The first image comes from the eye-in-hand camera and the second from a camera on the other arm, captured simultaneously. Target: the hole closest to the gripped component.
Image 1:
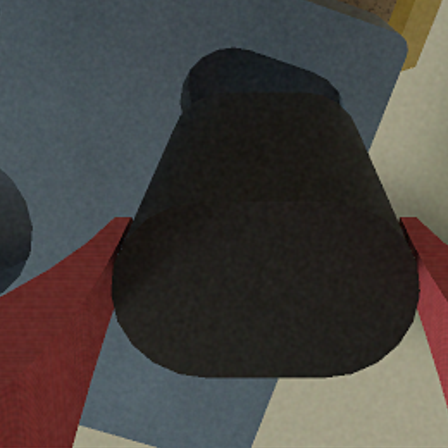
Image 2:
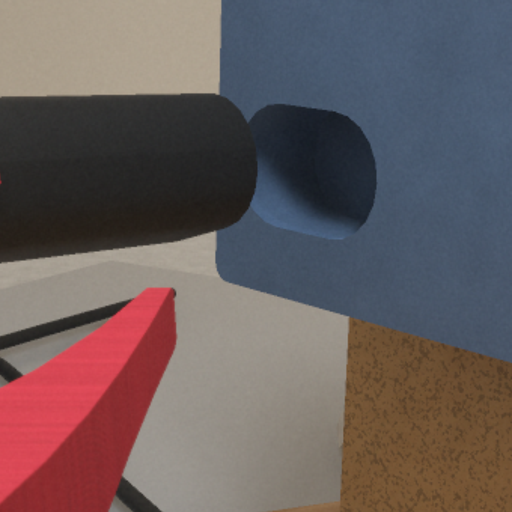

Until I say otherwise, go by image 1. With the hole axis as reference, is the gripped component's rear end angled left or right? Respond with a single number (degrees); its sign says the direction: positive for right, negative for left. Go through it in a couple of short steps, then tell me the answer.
Tip at (265, 151)
50 mm back along its center line: (265, 229)
If it were straight, that would be at (265, 229)
The difference has a component of 0.0 px left
At about 6.11 px/mm, that's 0.0 / 6.11 = 0.0 mm
Its rear end leans asin(0.0 / 50) = 0° that way
Answer: 0
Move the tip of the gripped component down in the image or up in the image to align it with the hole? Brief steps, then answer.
Tip at (265, 151), hole at (263, 112)
Gap along the axis ≈ 30.7 mm
Pushed straight in, it lands at (265, 120)
Its miss has a component of 8.0 px down in the image
Scale that way ≈ 3.91 px/mm
Offset = 8.0 / 3.91 = 2.0 mm
Answer: up
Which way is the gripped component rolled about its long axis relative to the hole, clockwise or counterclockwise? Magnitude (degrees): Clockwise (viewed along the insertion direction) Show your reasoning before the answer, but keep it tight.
Across its tip, its midline runs from (171, 151) to (359, 151)
Matched to the hole, that would run from (175, 121) to (353, 180)
So it's rolled about 19° counterclockwise
Answer: 19° counterclockwise
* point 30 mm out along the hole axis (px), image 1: (263, 141)
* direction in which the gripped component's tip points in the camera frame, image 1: [0.00, -0.35, 0.94]
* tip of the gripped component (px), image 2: (187, 170)
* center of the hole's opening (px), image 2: (304, 170)
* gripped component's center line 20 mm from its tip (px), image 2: (102, 176)
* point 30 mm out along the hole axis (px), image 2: (194, 179)
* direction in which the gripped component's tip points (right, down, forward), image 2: [0.66, -0.14, 0.73]
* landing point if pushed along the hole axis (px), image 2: (301, 161)
